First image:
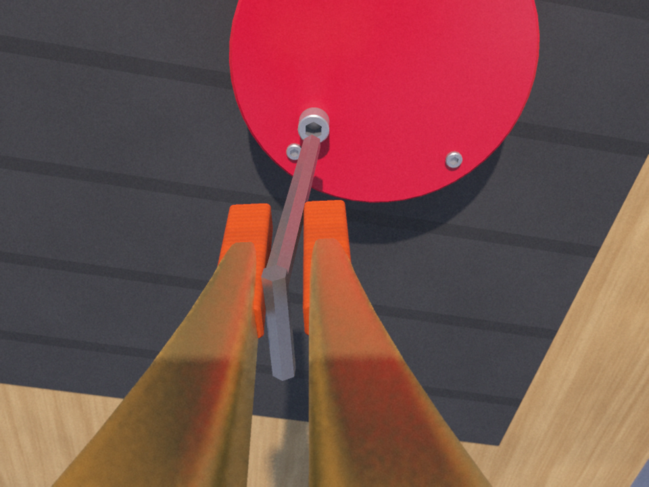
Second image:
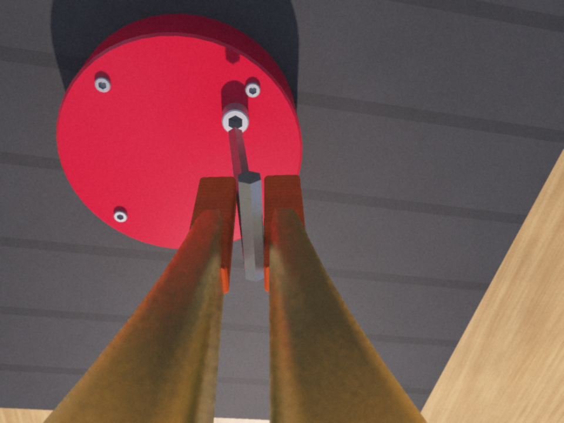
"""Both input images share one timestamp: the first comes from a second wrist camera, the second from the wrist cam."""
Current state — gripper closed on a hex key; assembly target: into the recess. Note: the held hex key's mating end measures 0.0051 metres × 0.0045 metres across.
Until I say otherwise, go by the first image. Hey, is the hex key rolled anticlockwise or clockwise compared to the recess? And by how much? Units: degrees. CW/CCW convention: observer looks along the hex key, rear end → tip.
5° anticlockwise
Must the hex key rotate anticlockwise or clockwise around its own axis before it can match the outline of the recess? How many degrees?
5° clockwise
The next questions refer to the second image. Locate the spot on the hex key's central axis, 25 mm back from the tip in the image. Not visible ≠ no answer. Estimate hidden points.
(241, 173)
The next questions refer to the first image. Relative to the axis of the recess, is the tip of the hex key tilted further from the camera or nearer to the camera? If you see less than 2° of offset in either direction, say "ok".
ok
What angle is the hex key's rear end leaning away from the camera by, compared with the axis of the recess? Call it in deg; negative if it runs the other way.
0
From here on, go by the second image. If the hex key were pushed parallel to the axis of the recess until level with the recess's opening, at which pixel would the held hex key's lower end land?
(235, 122)
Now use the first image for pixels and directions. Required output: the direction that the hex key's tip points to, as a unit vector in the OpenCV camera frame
[0.09, -0.55, 0.83]
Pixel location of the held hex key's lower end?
(312, 142)
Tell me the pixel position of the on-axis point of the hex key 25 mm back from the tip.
(301, 184)
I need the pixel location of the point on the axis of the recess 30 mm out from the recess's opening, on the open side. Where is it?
(309, 178)
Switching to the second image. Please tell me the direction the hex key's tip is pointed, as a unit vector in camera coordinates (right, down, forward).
[-0.14, -0.57, 0.81]
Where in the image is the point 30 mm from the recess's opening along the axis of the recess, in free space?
(235, 166)
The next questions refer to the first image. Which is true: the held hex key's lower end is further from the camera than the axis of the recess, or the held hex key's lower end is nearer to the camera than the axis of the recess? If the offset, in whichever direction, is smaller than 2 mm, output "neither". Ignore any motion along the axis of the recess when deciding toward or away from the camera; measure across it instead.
neither
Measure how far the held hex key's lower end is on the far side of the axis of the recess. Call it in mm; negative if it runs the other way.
0.0
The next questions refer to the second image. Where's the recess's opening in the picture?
(235, 122)
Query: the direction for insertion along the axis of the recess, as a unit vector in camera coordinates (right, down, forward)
[-0.07, -0.56, 0.82]
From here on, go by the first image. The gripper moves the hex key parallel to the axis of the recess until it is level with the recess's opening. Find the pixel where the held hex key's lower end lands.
(313, 130)
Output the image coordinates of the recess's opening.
(313, 130)
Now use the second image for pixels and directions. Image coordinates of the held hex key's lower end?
(235, 133)
